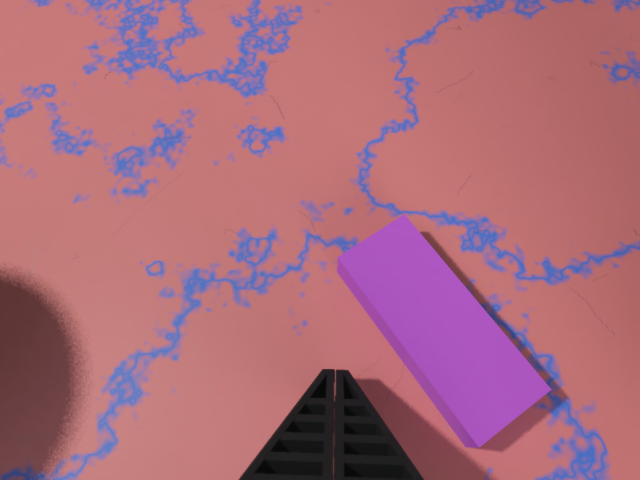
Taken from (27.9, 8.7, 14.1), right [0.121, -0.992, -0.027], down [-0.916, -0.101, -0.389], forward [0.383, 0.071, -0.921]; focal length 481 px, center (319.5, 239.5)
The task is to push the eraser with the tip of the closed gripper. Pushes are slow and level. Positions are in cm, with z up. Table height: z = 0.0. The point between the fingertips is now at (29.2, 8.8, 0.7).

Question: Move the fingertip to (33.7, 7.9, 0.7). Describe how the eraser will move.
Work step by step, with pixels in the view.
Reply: The push goes from (334, 390) to (382, 241).
In the view, it goes mostly up.
The center of mass is at (433, 325).
The push's line passes left of the center of mass.
Pushing up, left of the center of mass, turns it clockwise.
Answer: It slides, and turns clockwise by about 20° (seen from above).

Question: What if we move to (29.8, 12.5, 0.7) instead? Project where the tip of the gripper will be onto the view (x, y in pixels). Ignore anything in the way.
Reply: (203, 353)

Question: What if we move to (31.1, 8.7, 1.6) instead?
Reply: (345, 312)

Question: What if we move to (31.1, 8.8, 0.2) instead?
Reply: (342, 324)

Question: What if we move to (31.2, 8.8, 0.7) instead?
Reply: (342, 318)
